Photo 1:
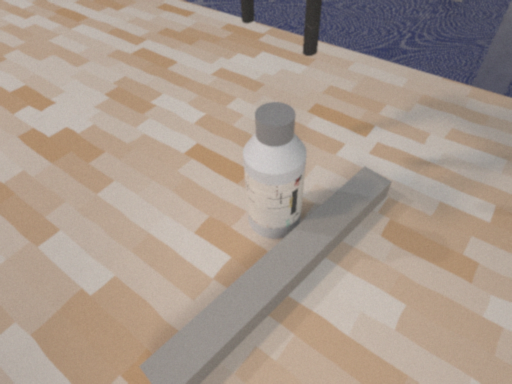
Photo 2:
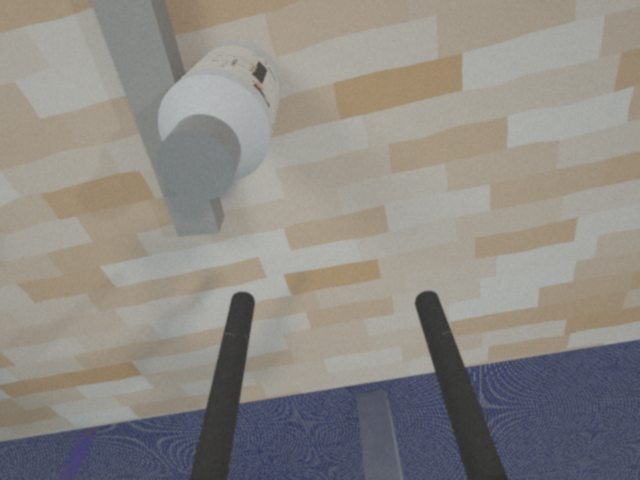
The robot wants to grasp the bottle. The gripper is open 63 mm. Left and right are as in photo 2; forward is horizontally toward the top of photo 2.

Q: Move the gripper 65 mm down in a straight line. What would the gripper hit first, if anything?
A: Nothing
